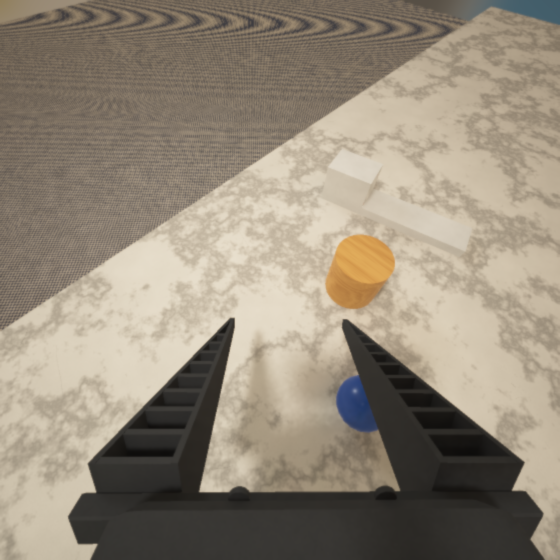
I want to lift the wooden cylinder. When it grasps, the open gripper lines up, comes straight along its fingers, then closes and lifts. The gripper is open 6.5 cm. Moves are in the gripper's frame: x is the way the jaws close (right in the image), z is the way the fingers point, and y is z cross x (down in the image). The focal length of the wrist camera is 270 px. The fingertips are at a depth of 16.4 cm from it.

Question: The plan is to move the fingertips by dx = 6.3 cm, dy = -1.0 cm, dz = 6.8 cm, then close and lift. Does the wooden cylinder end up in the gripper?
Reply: Yes.

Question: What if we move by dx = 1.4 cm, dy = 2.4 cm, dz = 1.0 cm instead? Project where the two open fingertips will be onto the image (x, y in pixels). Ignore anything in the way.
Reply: [258, 346] and [355, 347]

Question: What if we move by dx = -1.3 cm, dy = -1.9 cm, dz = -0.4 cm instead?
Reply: [209, 296] and [324, 297]

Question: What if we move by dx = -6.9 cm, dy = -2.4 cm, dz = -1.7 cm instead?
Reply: [92, 295] and [221, 297]

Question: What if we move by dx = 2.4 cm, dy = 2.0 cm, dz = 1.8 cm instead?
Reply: [274, 334] and [367, 335]

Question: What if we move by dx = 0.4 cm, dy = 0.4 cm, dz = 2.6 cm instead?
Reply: [246, 309] and [338, 310]

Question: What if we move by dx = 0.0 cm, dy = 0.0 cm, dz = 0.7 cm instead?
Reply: [236, 316] and [339, 318]
